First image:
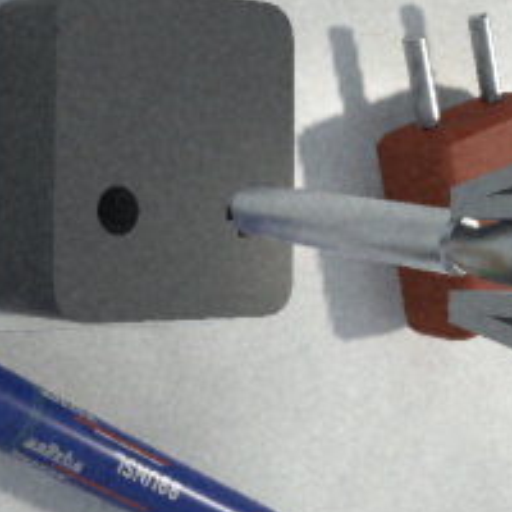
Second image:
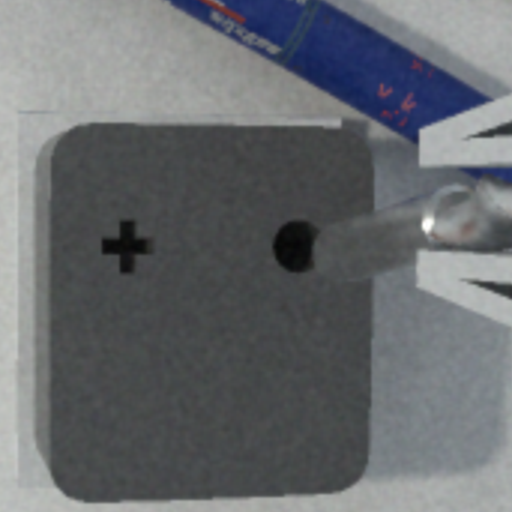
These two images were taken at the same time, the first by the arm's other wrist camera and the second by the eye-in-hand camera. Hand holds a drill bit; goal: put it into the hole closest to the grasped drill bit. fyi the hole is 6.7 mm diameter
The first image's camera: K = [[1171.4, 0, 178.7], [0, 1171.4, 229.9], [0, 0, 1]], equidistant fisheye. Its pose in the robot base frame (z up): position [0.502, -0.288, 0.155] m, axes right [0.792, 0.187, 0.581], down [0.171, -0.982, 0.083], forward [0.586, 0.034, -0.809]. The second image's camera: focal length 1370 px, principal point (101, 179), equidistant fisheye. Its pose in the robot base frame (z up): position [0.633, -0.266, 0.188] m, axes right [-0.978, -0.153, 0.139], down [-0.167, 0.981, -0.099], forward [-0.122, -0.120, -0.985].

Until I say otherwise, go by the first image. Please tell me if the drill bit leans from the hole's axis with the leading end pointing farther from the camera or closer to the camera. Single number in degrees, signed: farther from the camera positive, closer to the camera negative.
0.4
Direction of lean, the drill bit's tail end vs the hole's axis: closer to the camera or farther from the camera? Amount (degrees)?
0.4° closer
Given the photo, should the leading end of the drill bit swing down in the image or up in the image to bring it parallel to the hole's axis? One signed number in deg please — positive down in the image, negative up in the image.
6.9
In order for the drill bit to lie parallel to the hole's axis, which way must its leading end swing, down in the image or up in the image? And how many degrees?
6.9° down
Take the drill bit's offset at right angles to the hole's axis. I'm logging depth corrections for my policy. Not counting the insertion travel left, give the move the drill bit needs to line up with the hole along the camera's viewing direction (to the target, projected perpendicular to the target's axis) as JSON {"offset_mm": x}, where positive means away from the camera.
{"offset_mm": -3}
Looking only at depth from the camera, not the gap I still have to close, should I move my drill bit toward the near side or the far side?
Toward the near side.
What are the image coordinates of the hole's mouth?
(118, 210)
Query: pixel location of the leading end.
(249, 208)
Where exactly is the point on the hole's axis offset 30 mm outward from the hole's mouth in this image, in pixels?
(262, 206)
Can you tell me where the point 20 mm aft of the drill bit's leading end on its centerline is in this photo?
(368, 228)
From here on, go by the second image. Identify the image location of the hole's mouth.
(298, 246)
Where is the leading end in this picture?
(338, 253)
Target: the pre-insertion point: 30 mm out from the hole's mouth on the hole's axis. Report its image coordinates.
(379, 256)
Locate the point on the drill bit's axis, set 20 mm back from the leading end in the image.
(404, 236)
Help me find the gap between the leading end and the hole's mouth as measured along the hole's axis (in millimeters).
25
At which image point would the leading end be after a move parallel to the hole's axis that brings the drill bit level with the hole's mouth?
(278, 246)
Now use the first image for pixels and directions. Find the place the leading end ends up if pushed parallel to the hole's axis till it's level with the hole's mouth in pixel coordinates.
(134, 211)
